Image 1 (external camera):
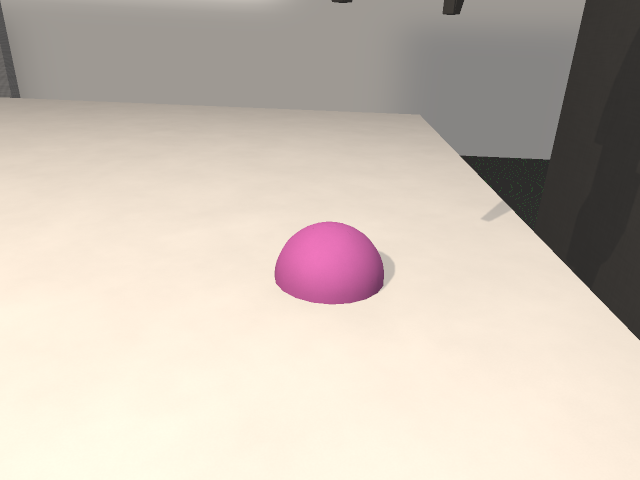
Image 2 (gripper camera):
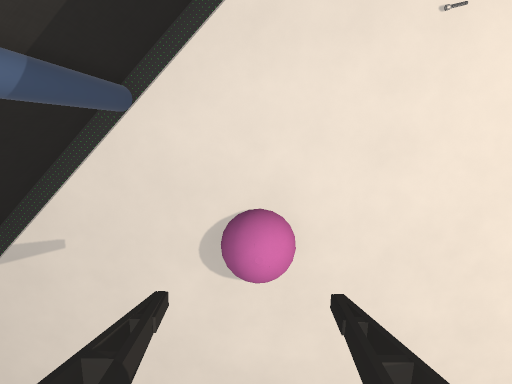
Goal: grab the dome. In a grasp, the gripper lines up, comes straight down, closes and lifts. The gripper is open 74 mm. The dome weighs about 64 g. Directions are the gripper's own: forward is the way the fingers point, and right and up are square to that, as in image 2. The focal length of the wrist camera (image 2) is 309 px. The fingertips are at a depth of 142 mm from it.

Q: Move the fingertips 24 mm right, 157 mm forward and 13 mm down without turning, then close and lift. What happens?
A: A finger hits the dome on the way in.
